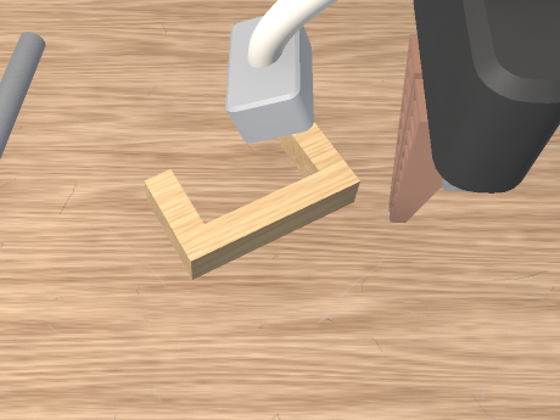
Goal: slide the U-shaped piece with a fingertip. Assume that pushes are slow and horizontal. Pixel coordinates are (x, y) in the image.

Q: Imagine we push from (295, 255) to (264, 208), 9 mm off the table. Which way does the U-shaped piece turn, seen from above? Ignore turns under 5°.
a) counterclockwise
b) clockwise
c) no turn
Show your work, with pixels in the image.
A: In the image, it goes mostly up.
The center of mass is at (258, 201).
The push's line passes through the center of mass.
Pushing up, through the center of mass, slides it with almost no turn.
Answer: c
